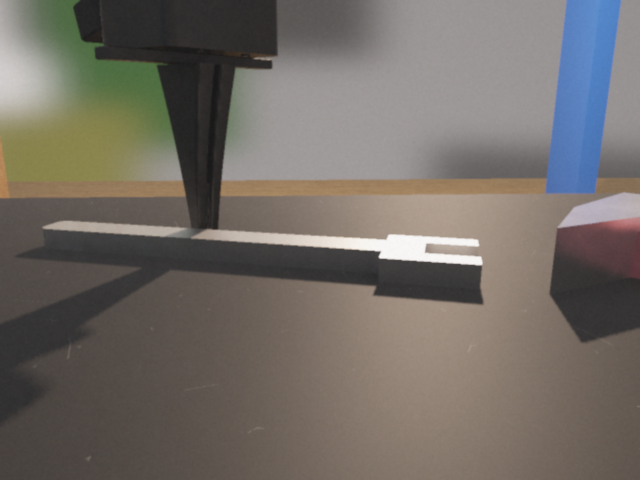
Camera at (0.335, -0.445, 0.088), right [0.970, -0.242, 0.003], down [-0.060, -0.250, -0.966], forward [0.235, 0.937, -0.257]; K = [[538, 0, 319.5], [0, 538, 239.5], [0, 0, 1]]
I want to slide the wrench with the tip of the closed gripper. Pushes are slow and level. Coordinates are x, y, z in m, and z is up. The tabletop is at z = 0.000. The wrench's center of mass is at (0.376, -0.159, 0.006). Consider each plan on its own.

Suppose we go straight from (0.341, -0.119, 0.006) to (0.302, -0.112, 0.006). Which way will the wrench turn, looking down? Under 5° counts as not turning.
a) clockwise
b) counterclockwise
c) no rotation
c

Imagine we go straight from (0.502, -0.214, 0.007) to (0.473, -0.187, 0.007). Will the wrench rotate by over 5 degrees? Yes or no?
No
